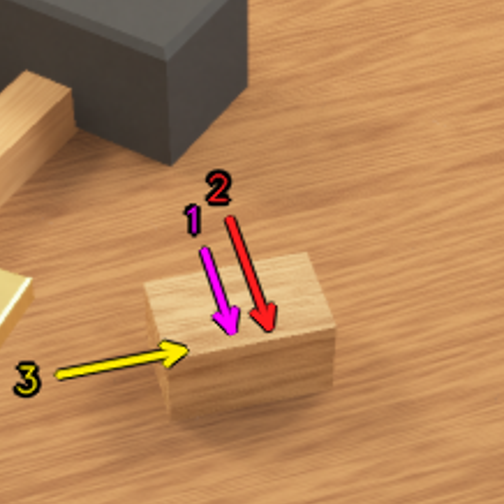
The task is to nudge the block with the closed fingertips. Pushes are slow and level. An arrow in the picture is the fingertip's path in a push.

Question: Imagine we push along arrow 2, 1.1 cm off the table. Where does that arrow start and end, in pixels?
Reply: From (229, 219) to (269, 327)

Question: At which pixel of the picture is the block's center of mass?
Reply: (238, 336)

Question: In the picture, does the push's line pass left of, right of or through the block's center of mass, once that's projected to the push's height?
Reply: Right of it

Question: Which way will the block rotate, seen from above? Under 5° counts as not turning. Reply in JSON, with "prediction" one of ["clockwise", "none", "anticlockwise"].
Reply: {"prediction": "clockwise"}
